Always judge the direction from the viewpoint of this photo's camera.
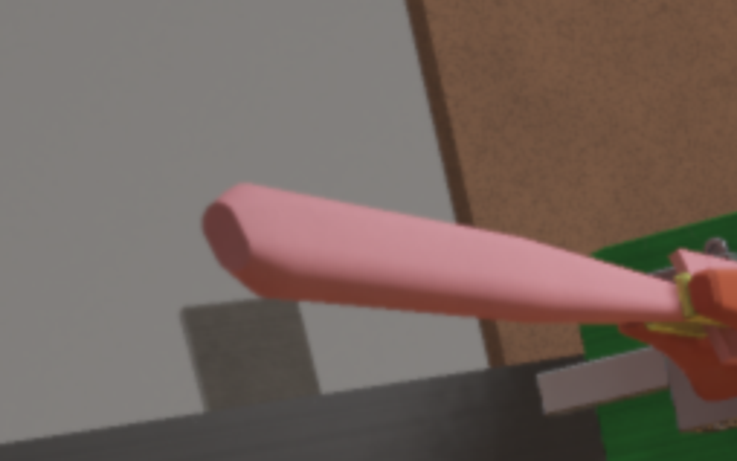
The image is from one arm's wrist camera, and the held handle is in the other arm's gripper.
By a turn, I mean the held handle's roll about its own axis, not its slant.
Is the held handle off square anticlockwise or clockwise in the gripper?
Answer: anticlockwise
